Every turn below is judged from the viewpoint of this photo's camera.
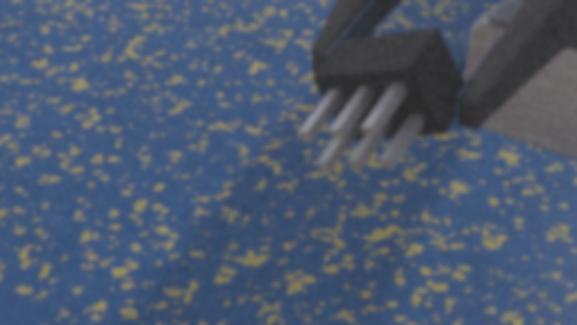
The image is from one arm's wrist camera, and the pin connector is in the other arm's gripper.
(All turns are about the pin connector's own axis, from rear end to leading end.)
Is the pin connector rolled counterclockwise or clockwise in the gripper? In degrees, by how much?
26° counterclockwise

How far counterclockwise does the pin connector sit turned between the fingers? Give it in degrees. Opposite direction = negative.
26
